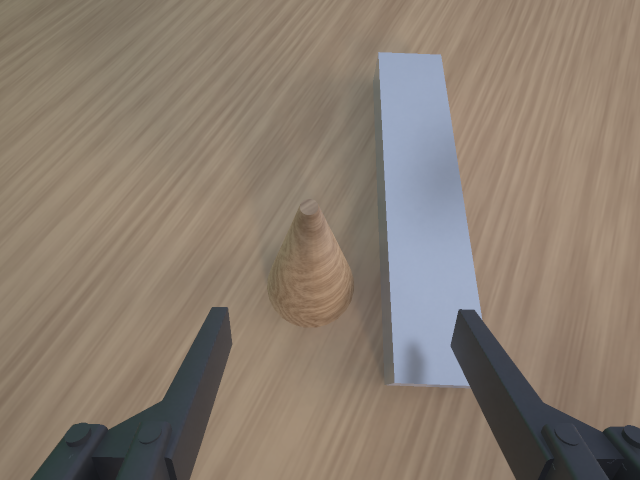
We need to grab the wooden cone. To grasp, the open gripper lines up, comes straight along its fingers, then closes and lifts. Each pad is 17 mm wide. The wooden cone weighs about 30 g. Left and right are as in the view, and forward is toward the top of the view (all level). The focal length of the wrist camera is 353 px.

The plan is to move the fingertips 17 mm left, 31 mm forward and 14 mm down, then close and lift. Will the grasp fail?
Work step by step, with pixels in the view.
Open fingertips: [204, 258] and [390, 260]
Their height above the table: 39 mm
Way in: clear.
The fingers overlap it by 16 mm from their tips.
Width at the pads: 25 mm
Once gripped, the pads press on it about 20° from head-on.
Weight: about 30 g
Center of mass: [310, 268]
The pads can hold that.
Answer: No.
